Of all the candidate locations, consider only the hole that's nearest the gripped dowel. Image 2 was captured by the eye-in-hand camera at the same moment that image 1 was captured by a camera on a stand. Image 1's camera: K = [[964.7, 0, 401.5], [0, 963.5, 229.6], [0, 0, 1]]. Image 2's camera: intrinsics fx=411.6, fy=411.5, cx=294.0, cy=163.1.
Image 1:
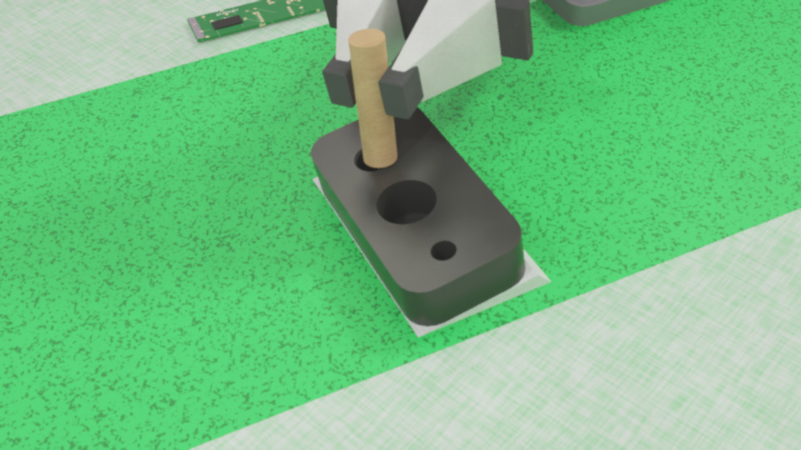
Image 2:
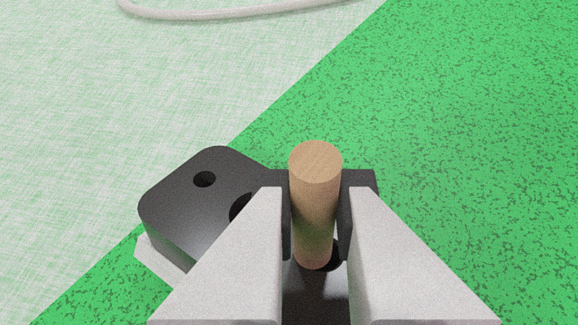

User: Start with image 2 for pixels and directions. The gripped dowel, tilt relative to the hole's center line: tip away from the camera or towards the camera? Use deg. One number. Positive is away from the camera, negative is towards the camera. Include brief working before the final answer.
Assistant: If it were straight, the gripped dowel would be seen about 33° from end-on
It's seen about 24° from end-on
Its back end leans 33 - 24 = 9° towards the camera, so its tip points away from the camera
Answer: 9

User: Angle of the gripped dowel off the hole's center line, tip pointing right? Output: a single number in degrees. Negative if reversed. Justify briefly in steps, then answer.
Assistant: Tip at [312, 251]
50 mm back along its center line: [315, 162]
If it were straight, that would be at [318, 140]
The difference has a component of 1.4 px left
At about 4.13 px/mm, that's 1.4 / 4.13 = 0.3 mm
Its back end leans asin(0.3 / 50) = 0° that way
Answer: 0

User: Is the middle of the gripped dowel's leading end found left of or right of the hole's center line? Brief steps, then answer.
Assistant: Tip at [312, 251], hole at [322, 253]
Gap along the axis ≈ 1.1 mm
Pushed straight in, it lands at [312, 252]
Its miss has a component of 10.2 px left
Scale that way ≈ 2.98 px/mm
Offset = 10.2 / 2.98 = 3.4 mm
Answer: Left

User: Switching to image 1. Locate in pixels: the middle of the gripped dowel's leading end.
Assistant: [380, 157]

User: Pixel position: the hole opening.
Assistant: [373, 157]

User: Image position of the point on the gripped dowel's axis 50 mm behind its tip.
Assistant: [366, 40]

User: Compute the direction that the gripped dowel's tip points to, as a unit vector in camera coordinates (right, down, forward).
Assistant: [0.08, 0.76, 0.65]

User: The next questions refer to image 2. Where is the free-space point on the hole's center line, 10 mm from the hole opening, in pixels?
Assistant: [324, 235]

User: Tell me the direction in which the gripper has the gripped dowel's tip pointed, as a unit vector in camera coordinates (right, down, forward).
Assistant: [0.02, 0.59, 0.81]

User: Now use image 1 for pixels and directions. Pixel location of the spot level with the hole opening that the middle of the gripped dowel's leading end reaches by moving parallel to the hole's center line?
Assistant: [381, 159]
